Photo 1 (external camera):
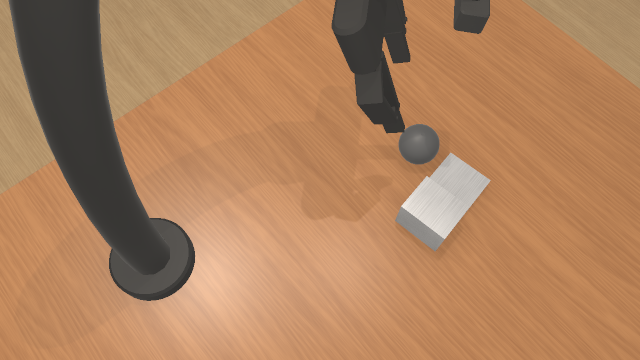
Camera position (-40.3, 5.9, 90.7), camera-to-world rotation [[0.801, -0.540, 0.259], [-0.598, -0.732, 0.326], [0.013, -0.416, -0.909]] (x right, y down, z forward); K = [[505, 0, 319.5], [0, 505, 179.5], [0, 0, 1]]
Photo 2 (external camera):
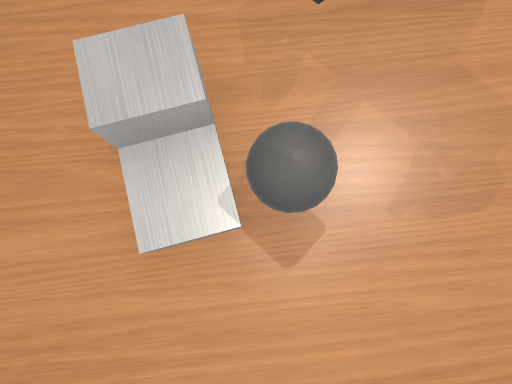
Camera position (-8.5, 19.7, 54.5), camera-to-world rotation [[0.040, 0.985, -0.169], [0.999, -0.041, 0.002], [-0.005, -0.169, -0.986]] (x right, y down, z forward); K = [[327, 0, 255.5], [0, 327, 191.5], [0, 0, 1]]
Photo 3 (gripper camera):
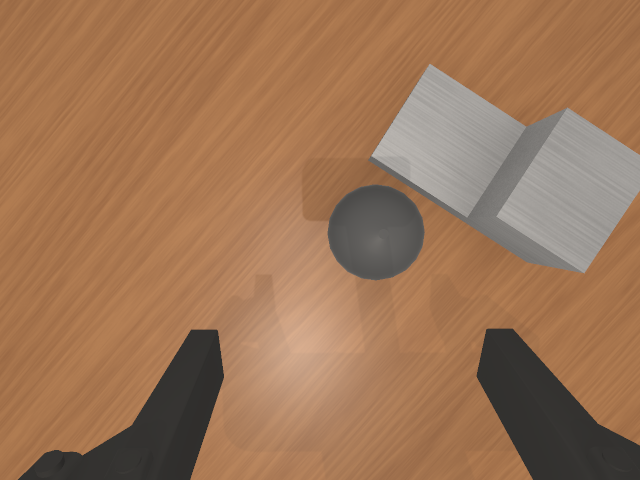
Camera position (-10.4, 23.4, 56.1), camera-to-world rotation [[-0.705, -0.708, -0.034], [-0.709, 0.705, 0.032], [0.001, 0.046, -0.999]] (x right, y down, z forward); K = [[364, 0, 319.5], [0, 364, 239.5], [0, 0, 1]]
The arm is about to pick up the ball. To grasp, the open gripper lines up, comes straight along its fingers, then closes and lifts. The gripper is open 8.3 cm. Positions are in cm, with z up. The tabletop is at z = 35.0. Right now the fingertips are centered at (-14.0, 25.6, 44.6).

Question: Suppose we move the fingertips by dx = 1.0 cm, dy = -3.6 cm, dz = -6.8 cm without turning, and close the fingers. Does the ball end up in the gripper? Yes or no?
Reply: Yes

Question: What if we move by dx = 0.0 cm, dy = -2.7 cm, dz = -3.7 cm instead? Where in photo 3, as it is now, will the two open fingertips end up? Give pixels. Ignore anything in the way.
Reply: (289, 278) and (488, 277)

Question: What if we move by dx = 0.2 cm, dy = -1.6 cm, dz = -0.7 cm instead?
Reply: (255, 309) and (503, 308)
